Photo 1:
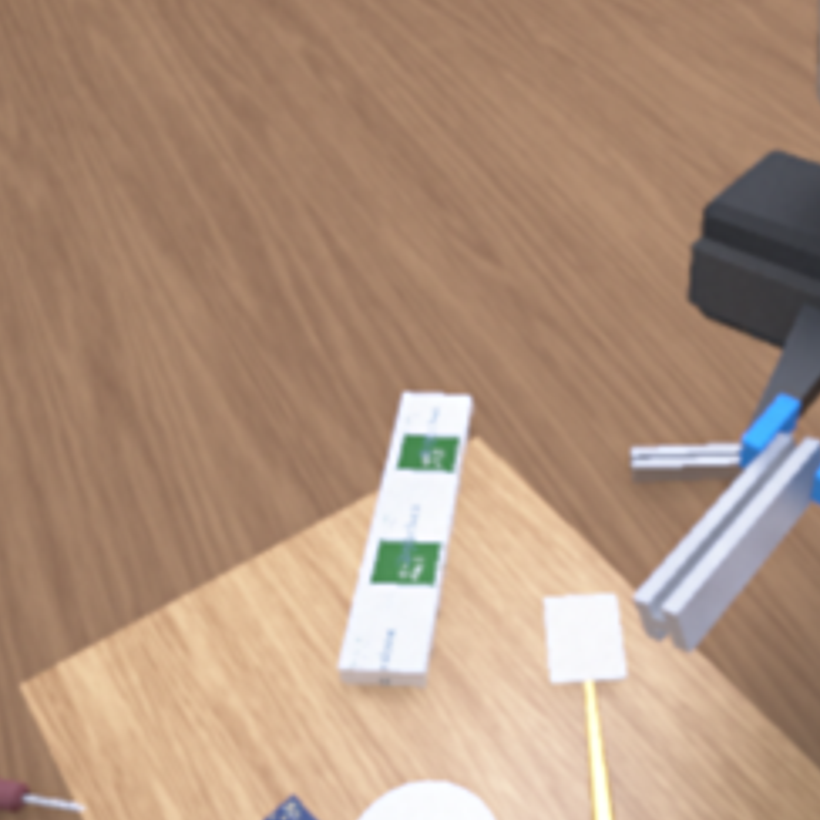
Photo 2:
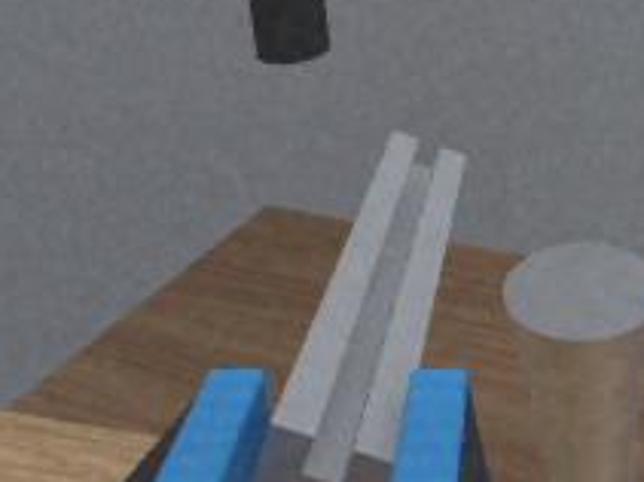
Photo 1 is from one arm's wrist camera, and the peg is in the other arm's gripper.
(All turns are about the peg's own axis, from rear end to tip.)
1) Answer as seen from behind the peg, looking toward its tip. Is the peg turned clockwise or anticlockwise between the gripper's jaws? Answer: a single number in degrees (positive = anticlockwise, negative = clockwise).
-19.8
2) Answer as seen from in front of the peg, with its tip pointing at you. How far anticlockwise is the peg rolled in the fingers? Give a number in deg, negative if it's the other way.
19.8
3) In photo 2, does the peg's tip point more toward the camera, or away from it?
Away
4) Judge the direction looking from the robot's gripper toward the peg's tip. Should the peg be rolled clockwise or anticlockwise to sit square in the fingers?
Anticlockwise
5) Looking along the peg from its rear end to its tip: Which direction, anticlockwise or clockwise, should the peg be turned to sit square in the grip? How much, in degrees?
Anticlockwise, 19.8°
